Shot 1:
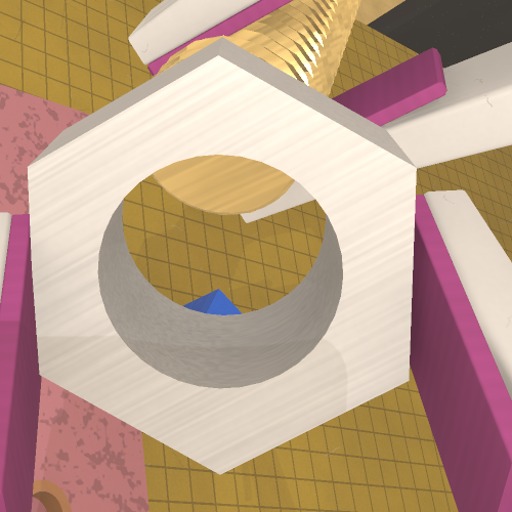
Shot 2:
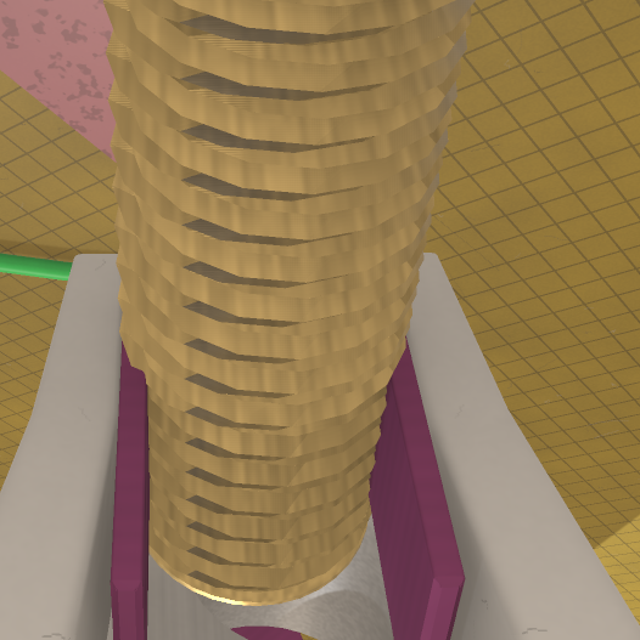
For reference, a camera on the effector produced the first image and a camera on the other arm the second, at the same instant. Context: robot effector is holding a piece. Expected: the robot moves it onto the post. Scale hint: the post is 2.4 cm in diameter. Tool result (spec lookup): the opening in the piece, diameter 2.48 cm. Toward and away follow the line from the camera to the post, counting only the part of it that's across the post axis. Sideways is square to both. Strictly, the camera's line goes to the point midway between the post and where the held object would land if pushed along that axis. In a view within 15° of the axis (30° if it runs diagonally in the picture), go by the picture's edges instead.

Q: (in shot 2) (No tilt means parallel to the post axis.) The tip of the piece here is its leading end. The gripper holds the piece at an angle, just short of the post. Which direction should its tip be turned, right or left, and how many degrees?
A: Left, 3.1 degrees

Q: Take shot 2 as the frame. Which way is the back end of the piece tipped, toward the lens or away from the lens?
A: Toward the lens

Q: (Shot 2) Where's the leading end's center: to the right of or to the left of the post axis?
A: right

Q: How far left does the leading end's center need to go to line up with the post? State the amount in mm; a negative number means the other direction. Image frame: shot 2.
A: 6.0

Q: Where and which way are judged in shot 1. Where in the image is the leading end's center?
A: (223, 219)

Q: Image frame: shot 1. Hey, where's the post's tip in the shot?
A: (217, 140)

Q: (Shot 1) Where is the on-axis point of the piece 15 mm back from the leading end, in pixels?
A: (220, 257)

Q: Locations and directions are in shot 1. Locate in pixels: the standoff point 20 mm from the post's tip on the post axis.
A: (176, 214)

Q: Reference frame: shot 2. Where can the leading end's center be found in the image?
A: (302, 566)

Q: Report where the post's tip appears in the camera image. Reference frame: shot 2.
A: (249, 499)

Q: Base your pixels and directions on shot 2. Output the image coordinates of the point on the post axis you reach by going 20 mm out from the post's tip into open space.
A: (241, 604)

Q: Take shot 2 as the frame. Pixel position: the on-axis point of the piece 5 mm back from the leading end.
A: (295, 603)

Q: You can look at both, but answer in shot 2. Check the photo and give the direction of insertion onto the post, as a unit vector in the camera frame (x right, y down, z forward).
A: [0.01, -0.75, -0.66]

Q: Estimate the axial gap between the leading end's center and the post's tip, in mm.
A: 11.7

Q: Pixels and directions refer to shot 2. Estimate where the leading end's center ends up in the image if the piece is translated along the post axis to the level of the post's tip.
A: (311, 502)

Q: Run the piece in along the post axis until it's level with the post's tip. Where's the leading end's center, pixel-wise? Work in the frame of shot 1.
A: (243, 175)

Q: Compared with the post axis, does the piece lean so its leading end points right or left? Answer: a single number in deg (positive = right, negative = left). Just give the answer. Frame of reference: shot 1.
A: -4.8

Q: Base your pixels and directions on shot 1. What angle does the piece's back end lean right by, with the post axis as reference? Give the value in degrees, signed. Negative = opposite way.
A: 4.8
